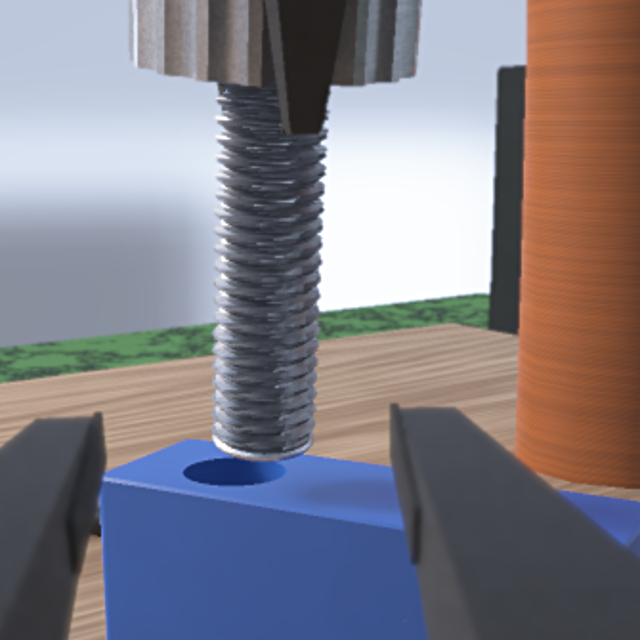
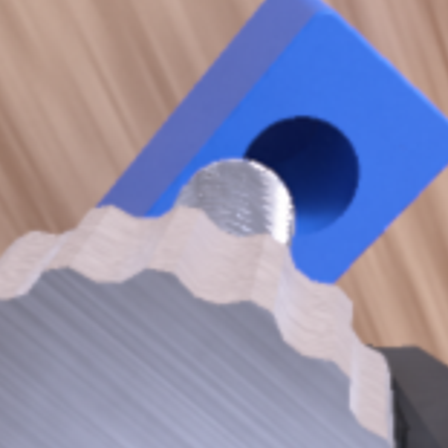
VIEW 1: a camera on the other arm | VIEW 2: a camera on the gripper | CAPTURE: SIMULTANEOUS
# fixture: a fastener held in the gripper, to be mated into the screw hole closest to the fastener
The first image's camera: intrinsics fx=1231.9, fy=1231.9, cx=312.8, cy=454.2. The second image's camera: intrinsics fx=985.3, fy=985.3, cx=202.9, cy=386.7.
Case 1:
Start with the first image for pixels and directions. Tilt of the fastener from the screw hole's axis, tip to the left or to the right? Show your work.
Tip at (263, 441)
50 mm back along its center line: (270, 181)
If it were straight, that would be at (259, 174)
The difference has a component of 10.3 px to the right
At about 5.63 px/mm, that's 10.3 / 5.63 = 1.8 mm
Its rear end leans asin(1.8 / 50) = 2° that way, so its tip points to the left
So: Left

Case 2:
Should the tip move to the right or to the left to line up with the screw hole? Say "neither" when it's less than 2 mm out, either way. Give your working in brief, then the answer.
Tip at (263, 441), screw hole at (234, 471)
Gap along the axis ≈ 8.9 mm
Pushed straight in, it lands at (263, 486)
Its miss has a component of 28.6 px to the right
Scale that way ≈ 5.07 px/mm
Offset = 28.6 / 5.07 = 5.6 mm
So: Left

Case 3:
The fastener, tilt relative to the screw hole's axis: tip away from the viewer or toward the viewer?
Away

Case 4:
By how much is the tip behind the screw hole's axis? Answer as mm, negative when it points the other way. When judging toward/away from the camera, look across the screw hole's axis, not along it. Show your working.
The first image: tip at (263, 441), screw hole at (234, 471)
The second image: tip at (235, 216), screw hole at (299, 177)
Let g be the gap along the axis, d the offset away from the first image's camera, and s the offset to the right in the first image
s ≈ 5.6 mm
In the first image it looks 5.6 mm out along the axis: 0.96 g + 0.28 d = 5.6
In the second image it looks -12.0 mm across the axis (right is positive): 0.82 d - 0.57 s = -12.0
Solving: g = 9.0 mm, d = -10.7 mm
So: -10.7
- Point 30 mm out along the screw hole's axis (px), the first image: (231, 323)
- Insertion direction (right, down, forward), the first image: [0.00, 0.96, 0.27]
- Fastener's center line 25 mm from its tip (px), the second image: (216, 271)
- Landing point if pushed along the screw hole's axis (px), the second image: (232, 200)
